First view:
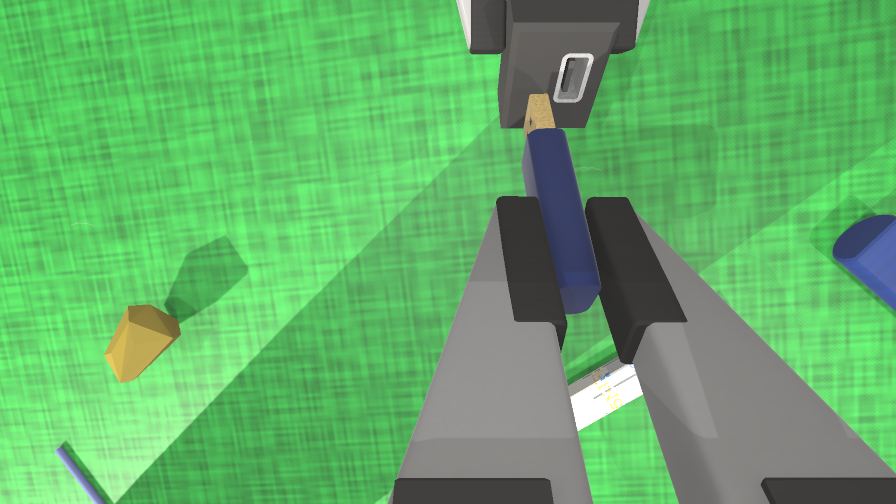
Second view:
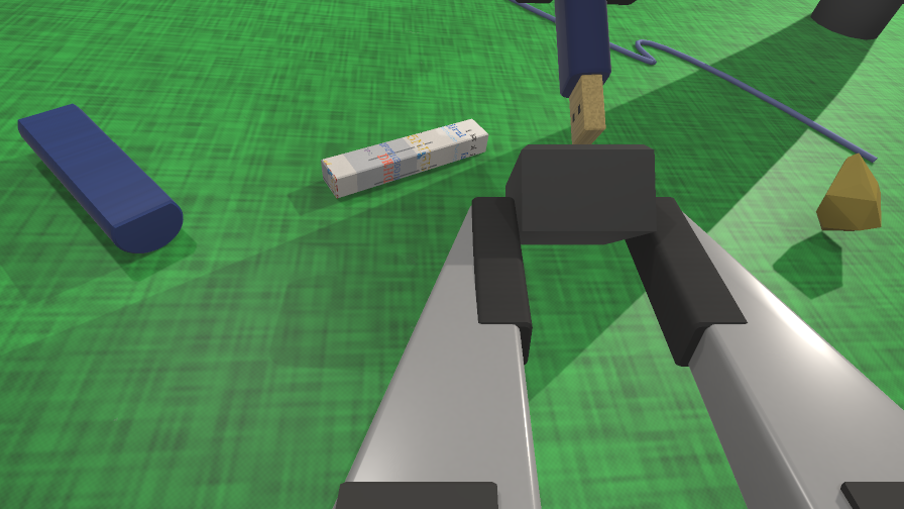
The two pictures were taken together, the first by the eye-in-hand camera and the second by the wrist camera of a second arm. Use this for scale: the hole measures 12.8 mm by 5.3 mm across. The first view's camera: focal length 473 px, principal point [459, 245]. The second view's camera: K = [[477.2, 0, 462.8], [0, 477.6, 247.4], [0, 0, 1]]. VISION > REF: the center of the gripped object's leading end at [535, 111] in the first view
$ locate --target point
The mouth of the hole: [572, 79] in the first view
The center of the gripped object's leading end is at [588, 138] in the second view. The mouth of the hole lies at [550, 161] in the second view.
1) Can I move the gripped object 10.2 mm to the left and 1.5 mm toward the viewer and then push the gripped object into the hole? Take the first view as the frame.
Not yet. That move goes the wrong way. Tilt the gripped object's rear end 2 degrees to the left, pivoting on its leading end. Shift the gripped object 10.2 mm to the right and 1.5 mm toward the viewer. Then guide it straight in.
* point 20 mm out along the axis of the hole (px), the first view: [585, 139]
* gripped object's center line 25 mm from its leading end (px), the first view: [551, 193]
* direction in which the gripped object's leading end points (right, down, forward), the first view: [-0.06, -0.86, 0.50]
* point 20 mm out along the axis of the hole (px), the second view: [549, 69]
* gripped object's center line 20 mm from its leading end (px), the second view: [582, 51]
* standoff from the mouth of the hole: 6.5 mm
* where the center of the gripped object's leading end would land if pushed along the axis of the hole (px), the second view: [588, 167]
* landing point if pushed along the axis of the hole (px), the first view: [532, 93]
